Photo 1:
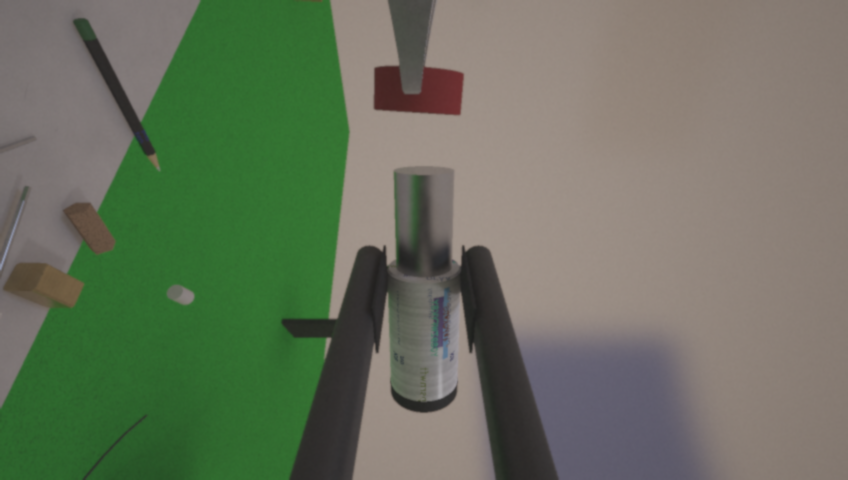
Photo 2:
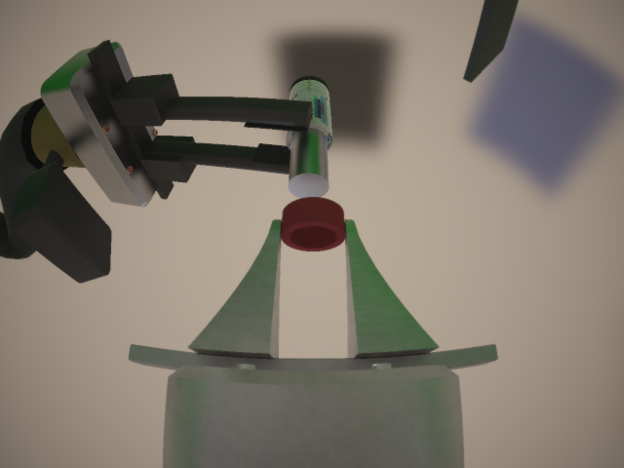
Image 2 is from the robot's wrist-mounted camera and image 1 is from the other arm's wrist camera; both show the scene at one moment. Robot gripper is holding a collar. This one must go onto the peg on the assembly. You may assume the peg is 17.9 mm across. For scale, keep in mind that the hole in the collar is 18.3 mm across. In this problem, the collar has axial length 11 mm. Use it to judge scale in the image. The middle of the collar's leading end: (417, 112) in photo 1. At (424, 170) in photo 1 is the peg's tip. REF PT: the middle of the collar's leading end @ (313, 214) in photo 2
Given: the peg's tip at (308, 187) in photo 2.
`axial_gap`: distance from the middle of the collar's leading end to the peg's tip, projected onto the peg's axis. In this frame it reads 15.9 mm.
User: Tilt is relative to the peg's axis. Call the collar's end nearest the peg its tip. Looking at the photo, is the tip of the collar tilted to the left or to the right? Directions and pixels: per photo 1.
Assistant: To the left.

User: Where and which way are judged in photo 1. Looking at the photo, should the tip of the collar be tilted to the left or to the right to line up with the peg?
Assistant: To the right.

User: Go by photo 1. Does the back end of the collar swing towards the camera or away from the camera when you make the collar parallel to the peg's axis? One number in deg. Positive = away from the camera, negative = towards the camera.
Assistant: 0

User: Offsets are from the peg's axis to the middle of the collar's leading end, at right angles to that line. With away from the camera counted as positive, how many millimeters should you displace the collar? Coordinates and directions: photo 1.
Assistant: -1.9 mm

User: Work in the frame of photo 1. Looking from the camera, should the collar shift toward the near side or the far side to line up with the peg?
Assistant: Near side
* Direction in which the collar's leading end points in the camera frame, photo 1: [-0.06, 0.95, 0.31]
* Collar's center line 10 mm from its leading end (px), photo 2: (313, 236)
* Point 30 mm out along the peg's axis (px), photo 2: (308, 247)
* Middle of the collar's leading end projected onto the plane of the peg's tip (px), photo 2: (313, 184)
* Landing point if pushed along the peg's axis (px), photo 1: (417, 169)

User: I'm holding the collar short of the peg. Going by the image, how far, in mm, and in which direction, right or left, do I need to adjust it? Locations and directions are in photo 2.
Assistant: 1.9 mm, left

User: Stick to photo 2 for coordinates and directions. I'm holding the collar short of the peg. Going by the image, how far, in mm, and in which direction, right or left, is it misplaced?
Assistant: 1.9 mm, right
